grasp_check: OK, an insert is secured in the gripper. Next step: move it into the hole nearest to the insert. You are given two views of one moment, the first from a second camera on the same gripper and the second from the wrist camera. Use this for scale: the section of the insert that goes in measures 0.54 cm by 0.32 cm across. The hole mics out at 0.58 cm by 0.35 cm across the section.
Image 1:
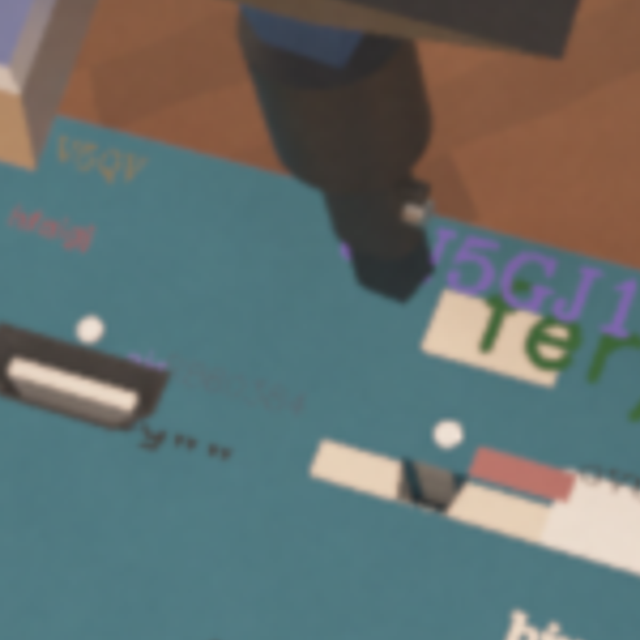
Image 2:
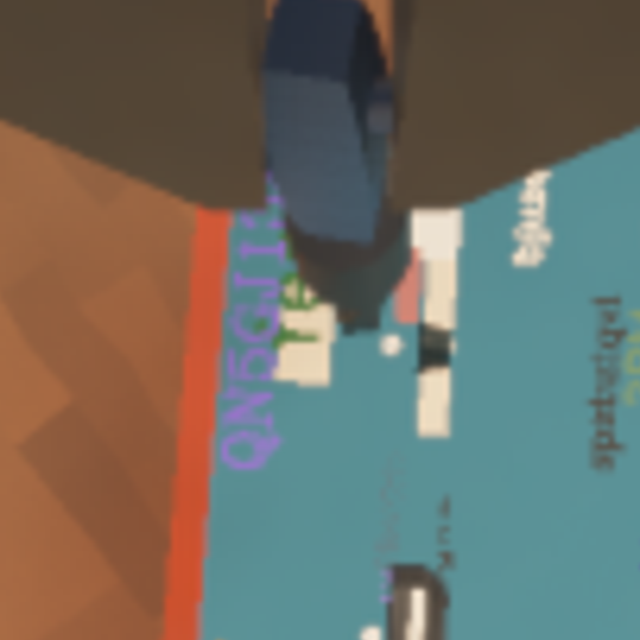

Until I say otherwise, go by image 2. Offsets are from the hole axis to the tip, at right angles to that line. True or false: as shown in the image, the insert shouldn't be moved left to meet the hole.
True
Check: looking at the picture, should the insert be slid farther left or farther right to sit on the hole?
Farther right
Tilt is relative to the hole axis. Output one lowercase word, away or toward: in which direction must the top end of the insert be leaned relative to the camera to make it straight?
away
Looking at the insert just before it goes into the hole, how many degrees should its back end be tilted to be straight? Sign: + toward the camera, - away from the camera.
-3.2°
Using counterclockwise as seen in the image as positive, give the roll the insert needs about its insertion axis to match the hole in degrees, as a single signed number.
7.1
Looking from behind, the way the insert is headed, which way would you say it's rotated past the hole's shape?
Clockwise.
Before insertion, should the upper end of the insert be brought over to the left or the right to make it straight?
right
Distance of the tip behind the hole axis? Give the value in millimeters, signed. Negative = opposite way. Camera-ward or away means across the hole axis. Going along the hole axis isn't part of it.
-3.5
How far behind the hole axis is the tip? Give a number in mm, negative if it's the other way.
-3.5
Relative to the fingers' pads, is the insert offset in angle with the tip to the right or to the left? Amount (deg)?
4.2° right
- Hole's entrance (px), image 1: (428, 486)
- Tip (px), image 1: (395, 286)
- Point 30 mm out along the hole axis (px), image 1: (381, 318)
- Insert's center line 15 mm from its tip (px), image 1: (362, 169)
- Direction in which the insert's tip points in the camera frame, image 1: [0.19, 0.41, 0.89]
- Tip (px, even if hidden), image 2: (365, 314)
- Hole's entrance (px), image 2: (434, 348)
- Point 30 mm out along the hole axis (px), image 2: (452, 244)
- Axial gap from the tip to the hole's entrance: 18.7 mm
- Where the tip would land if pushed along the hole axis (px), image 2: (362, 372)
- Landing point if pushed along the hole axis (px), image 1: (422, 393)
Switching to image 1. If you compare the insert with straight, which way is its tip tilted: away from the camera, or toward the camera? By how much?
Toward the camera, 5.0 degrees
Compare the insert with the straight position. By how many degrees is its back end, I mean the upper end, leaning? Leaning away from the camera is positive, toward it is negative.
+5.0°
